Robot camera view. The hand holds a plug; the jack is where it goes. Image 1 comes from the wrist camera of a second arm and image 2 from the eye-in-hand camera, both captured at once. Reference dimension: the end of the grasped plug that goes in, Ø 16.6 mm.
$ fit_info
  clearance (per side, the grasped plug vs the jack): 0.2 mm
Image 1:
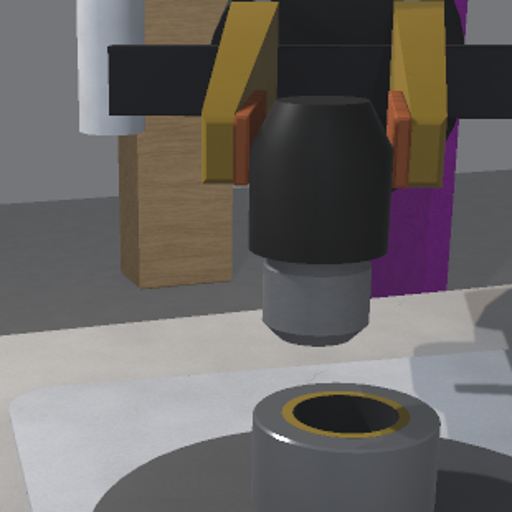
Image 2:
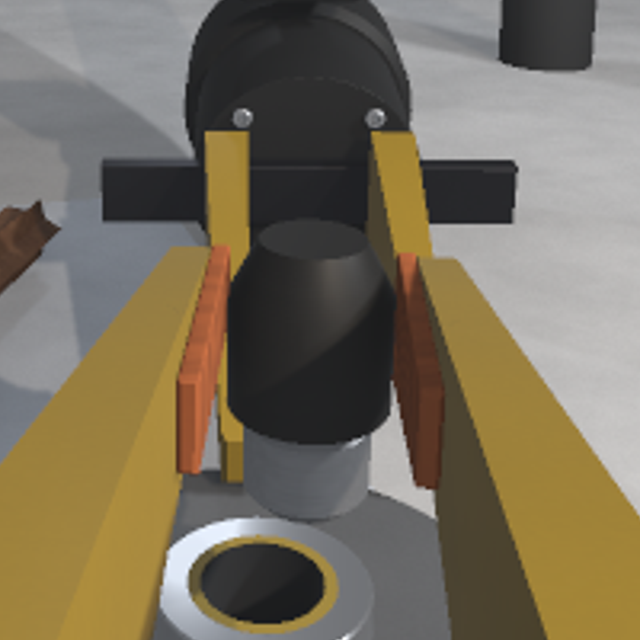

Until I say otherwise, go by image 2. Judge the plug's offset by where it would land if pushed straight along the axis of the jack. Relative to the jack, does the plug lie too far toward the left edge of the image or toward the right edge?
It lies too far toward the right edge.
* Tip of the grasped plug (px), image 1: (314, 335)
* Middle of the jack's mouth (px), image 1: (345, 413)
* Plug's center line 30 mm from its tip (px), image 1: (321, 142)
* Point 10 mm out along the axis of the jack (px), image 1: (348, 354)
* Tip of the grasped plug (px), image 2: (305, 497)
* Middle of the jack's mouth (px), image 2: (262, 581)
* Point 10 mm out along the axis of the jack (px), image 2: (264, 515)
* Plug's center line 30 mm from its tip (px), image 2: (312, 285)
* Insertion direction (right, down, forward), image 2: [-0.01, 0.98, 0.21]
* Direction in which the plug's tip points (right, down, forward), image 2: [-0.01, 0.98, 0.22]
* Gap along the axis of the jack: 13.0 mm
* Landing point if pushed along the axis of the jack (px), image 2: (302, 583)
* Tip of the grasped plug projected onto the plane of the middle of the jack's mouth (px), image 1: (312, 412)
